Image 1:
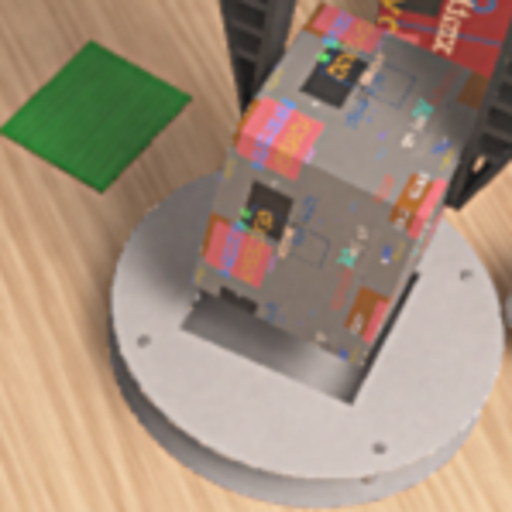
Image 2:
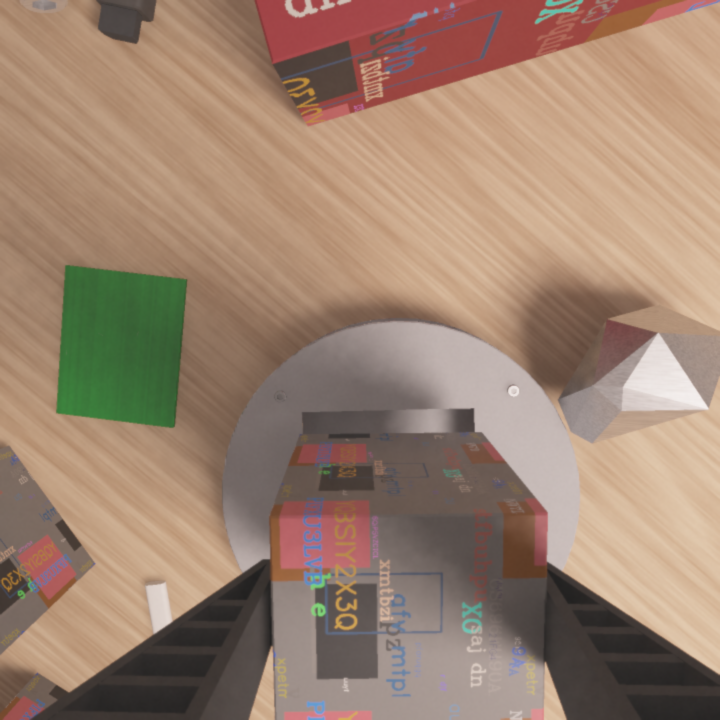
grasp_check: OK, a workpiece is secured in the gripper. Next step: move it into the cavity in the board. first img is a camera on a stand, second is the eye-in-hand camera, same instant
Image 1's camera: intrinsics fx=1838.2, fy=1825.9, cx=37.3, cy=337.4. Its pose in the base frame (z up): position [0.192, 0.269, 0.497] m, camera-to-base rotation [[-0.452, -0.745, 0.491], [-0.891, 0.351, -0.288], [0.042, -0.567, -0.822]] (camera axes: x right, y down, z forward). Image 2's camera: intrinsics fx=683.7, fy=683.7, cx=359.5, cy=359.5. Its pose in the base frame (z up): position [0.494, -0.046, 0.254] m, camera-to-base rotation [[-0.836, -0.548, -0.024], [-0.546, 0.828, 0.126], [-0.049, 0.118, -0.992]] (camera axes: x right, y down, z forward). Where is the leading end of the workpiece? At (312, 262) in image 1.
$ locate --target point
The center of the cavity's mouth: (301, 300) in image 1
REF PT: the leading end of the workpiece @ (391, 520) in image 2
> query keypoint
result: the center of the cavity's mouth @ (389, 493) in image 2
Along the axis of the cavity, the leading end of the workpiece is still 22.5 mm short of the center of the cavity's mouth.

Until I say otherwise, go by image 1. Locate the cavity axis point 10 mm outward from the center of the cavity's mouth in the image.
(306, 281)
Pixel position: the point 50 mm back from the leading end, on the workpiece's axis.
(349, 162)
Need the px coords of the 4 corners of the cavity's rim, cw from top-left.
(255, 201), (421, 272), (352, 406), (178, 328)
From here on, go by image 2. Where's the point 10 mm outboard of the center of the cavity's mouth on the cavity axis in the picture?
(389, 503)
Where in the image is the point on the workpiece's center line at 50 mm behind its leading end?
(401, 591)
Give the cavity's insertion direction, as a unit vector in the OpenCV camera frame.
[0.05, -0.12, 0.99]
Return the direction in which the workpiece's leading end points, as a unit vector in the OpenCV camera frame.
[0.00, -0.11, 0.99]
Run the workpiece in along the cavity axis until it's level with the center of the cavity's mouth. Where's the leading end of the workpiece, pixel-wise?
(391, 498)
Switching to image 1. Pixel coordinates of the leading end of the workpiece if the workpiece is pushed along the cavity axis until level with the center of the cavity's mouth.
(301, 304)
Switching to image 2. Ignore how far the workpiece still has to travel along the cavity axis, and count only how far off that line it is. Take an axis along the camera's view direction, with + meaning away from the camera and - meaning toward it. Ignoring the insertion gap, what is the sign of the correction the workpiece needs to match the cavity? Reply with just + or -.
-
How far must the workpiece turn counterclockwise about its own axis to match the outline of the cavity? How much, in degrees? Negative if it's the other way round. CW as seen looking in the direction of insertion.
1
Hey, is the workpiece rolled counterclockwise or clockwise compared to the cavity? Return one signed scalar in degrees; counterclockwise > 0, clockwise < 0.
-1
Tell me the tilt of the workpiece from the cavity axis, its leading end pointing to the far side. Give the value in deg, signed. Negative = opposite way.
0
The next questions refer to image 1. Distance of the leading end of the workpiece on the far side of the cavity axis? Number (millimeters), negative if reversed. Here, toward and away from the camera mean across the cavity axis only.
-1.6
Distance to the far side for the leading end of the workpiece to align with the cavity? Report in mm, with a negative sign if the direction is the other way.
1.6
